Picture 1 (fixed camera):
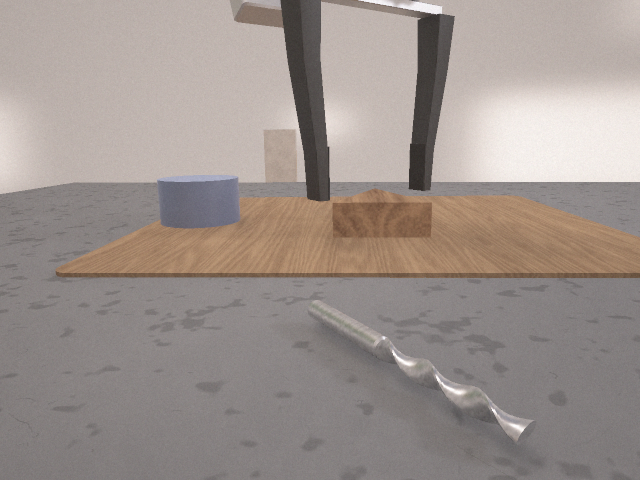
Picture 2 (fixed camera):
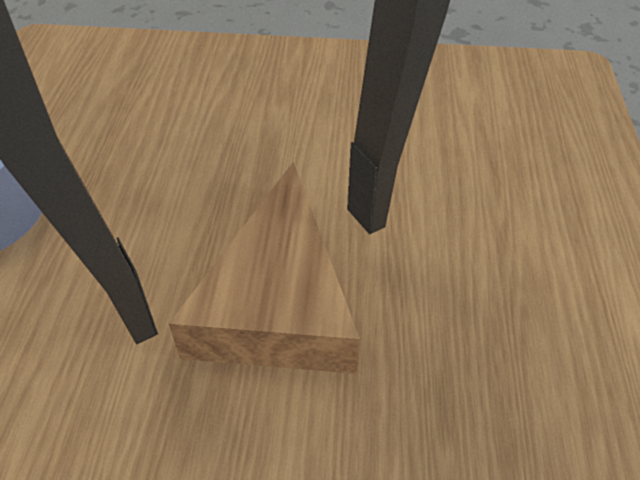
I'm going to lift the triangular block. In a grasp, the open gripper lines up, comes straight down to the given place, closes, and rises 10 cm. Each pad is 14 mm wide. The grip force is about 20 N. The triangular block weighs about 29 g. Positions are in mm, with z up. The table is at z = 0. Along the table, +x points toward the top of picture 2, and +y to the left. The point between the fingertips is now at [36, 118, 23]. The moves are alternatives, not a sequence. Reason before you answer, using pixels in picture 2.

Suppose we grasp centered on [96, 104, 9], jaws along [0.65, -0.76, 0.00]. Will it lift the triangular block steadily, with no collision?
Open fingertips: [230, 217] and [376, 133]
Their height above the table: 9 mm
Way in: clear.
The fingers overlap it by 13 mm from their tips.
They only catch its edge, so the first finger pushes it aside.
Answer: No.

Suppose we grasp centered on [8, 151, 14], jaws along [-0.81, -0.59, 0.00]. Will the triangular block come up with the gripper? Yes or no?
Open fingertips: [99, 277] and [211, 455]
Their height above the table: 14 mm
Way in: clear.
Between the pads: nothing. They close 2 mm to the side of it.
Answer: No
